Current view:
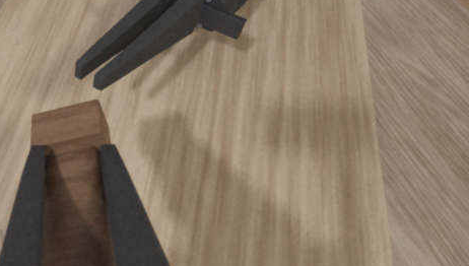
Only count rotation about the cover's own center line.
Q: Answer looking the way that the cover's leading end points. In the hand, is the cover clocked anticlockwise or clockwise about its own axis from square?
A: Anticlockwise
